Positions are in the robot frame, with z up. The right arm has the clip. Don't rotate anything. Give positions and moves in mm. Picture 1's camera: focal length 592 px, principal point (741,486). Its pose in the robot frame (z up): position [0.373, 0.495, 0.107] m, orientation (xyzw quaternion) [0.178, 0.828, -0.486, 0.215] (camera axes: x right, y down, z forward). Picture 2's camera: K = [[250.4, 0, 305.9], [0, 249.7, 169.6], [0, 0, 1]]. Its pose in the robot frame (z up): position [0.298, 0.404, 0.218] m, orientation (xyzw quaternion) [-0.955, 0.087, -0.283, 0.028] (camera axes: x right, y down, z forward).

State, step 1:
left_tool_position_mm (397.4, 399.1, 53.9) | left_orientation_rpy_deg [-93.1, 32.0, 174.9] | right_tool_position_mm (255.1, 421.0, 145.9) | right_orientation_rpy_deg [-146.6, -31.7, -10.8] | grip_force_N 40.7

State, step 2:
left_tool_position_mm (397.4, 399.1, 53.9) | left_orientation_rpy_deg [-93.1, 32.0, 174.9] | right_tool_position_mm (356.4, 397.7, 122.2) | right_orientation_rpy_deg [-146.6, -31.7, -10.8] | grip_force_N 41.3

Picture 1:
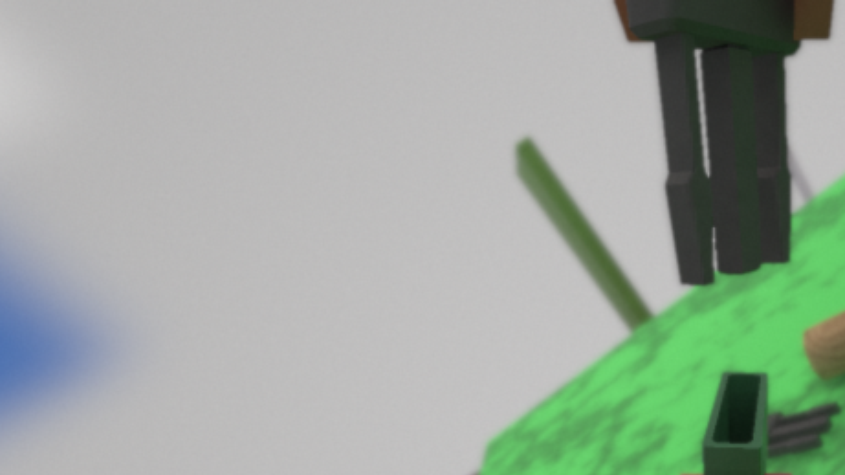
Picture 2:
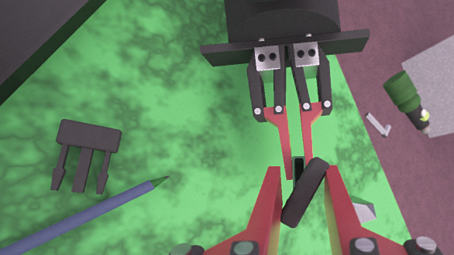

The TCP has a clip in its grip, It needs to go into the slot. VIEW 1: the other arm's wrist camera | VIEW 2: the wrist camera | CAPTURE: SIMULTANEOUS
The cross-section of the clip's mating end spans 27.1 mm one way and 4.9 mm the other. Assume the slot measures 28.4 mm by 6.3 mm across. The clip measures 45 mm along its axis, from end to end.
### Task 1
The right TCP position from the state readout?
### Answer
(356.4, 397.7, 122.2)

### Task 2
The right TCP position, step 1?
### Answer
(255.1, 421.0, 145.9)
